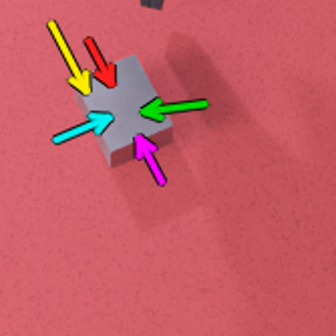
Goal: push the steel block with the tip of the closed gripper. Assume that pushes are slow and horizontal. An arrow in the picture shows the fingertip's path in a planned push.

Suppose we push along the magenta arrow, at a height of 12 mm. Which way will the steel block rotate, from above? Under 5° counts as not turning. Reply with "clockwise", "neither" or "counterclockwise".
neither

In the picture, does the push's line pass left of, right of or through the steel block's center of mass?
Through it
